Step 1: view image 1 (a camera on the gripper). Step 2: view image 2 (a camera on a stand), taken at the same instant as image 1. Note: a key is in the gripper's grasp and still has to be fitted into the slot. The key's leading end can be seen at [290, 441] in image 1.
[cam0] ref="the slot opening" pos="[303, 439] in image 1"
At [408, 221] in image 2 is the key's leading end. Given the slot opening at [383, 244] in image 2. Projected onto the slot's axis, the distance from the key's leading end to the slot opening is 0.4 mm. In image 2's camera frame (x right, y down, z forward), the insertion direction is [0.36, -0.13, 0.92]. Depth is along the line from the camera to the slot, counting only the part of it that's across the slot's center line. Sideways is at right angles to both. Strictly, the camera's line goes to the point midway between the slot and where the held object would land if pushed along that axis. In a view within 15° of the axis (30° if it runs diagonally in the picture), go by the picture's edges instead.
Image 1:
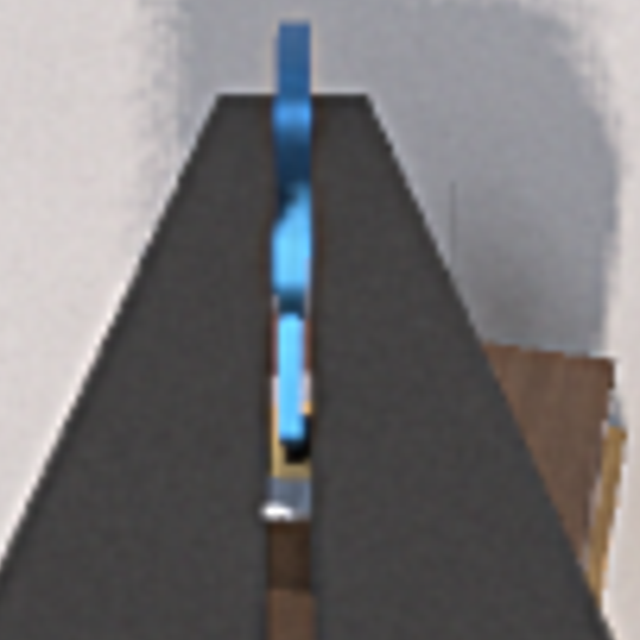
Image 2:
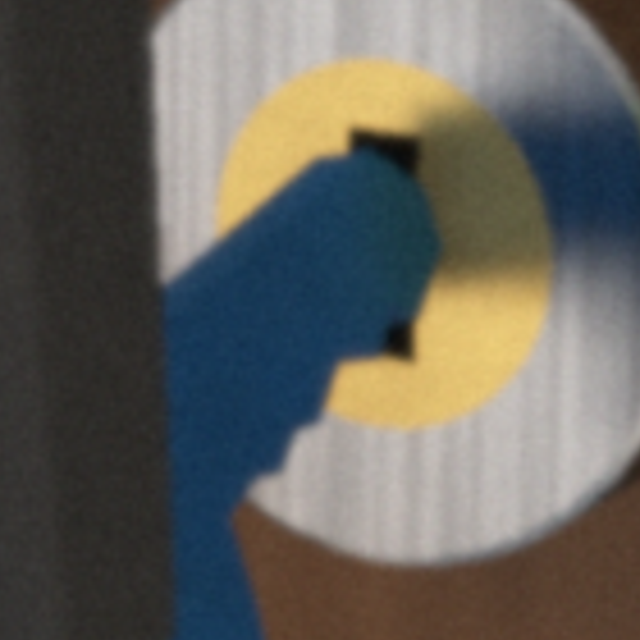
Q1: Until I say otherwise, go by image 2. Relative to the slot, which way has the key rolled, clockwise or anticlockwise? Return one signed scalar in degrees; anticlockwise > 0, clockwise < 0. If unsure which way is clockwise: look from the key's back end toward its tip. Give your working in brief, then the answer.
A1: Across its tip, its midline runs from [399, 191] to [417, 251]
Matched to the slot, that would run from [406, 191] to [410, 251]
So it's rolled about 14° anticlockwise
Answer: 14
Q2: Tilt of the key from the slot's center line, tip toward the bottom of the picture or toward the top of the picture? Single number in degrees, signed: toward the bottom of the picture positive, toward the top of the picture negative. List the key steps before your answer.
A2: Tip at [408, 221]
10 mm back along its center line: [285, 330]
If it were straight, that would be at [274, 285]
The difference has a component of 45.5 px toward the bottom of the picture
At about 28.1 px/mm, that's 45.5 / 28.1 = 1.6 mm
Its back end leans asin(1.6 / 10) = 9° that way, so its tip points toward the top of the picture
Answer: -9
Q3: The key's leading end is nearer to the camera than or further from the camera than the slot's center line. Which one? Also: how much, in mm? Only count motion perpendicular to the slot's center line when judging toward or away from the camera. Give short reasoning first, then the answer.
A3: Image 2: tip at [408, 221], slot at [383, 244]
Image 1: tip at [290, 441], slot at [303, 439]
Let g be the gap along the axis, d the offset away from image 2's camera, and s the offset downward in image 2
s ≈ -0.4 mm
In image 2 it looks -1.2 mm out along the axis: 0.52 g + 0.85 d = -1.2
In image 1 it looks -0.2 mm out along the axis: 0.77 g + 0.18 d + 0.62 s = -0.2
Solving: g = 0.5 mm, d = -1.7 mm
Answer: 1.7 mm nearer
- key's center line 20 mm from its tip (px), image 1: [291, 277]
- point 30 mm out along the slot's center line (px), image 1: [305, 211]
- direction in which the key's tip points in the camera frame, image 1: [0.00, 0.93, 0.36]
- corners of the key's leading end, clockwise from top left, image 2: [373, 195], [425, 188], [443, 247], [391, 254]
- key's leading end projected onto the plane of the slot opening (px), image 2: [413, 219]
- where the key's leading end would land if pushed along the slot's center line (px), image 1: [290, 444]
